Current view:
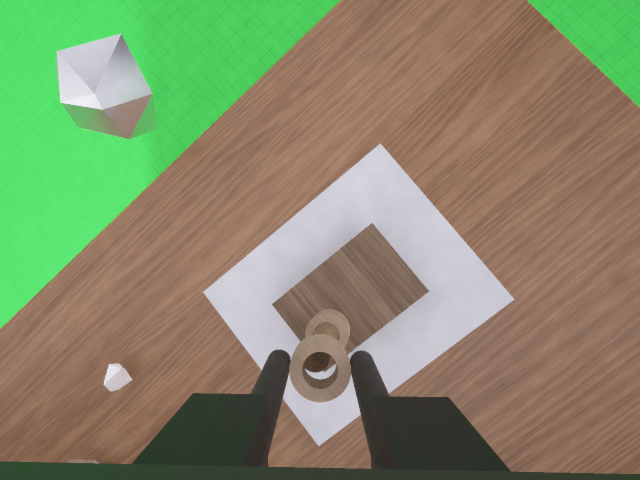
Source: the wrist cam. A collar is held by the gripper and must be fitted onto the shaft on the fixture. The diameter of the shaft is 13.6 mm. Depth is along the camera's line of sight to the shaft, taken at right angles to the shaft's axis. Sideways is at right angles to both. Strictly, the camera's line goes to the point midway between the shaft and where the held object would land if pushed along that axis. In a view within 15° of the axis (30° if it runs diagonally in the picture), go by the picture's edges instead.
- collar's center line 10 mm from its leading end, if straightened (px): (317, 369)
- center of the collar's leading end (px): (320, 362)
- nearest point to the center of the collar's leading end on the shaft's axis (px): (313, 359)
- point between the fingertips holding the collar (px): (320, 362)
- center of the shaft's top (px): (314, 357)
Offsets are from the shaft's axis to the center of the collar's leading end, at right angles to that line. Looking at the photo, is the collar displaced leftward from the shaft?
No
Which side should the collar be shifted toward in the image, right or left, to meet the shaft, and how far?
Left, 3.2 mm
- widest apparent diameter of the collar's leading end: 58 px
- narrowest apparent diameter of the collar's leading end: 56 px
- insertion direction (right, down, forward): [0.15, 0.02, 0.99]
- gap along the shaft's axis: 3.2 mm
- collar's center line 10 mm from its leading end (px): (320, 367)
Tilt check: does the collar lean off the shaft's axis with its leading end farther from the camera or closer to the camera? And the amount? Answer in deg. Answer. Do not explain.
8 degrees farther
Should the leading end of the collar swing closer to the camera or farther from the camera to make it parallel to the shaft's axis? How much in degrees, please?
8 degrees closer
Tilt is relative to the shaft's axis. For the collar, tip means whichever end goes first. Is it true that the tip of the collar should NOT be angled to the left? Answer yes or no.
yes
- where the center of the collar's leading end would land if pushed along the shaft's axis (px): (321, 360)
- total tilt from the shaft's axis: 9 degrees
